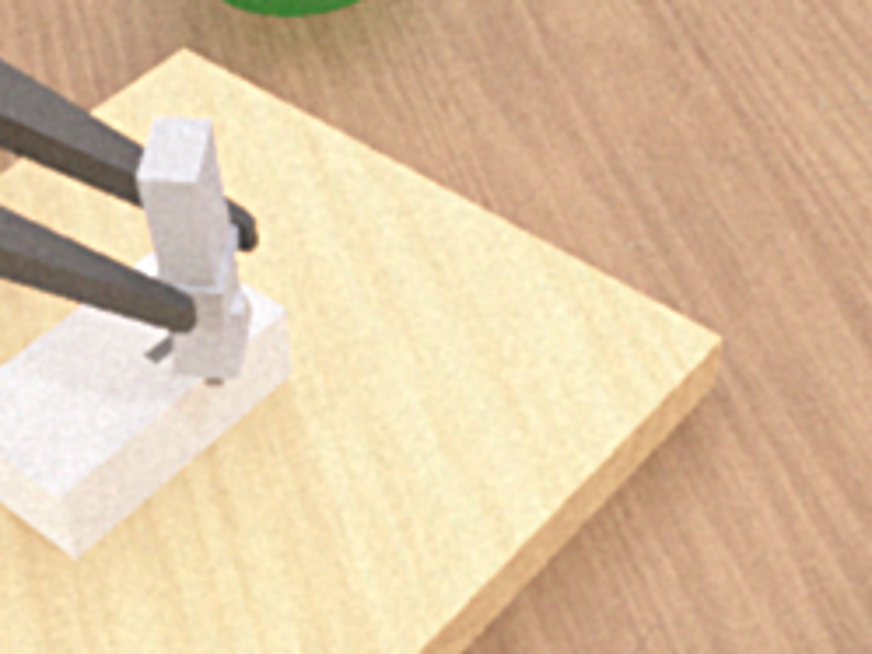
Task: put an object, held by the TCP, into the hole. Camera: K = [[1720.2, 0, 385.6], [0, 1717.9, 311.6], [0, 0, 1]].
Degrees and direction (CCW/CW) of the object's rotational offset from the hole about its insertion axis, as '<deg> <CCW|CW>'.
33.7 CCW
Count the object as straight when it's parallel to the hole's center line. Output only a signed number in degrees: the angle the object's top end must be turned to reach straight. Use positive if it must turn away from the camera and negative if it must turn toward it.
4.8
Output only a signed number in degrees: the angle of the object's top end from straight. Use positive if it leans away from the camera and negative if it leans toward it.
-4.8
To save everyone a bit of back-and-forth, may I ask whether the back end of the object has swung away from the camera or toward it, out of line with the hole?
Toward
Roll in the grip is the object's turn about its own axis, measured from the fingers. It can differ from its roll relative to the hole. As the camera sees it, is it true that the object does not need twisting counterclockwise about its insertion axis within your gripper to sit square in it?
Yes
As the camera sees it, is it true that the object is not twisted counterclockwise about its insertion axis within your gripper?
No
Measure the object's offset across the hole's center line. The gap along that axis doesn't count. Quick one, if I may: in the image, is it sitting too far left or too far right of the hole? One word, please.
right
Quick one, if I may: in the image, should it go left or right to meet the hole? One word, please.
left
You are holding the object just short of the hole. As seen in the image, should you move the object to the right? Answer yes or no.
No
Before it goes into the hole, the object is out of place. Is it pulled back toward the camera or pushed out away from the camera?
Pulled back
